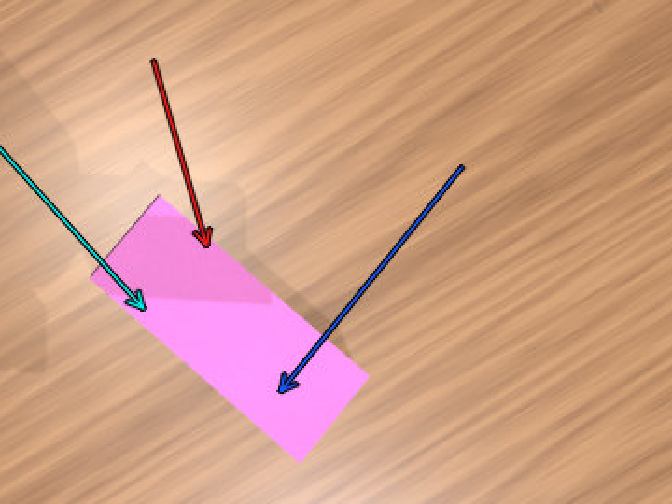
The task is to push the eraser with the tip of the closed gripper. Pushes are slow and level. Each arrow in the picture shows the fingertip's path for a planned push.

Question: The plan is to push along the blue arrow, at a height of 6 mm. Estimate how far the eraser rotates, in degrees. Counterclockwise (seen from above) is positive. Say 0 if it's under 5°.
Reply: -36

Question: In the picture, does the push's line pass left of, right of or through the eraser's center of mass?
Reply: Right of it

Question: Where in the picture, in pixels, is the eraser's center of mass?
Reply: (225, 321)

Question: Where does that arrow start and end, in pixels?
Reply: From (461, 167) to (280, 391)
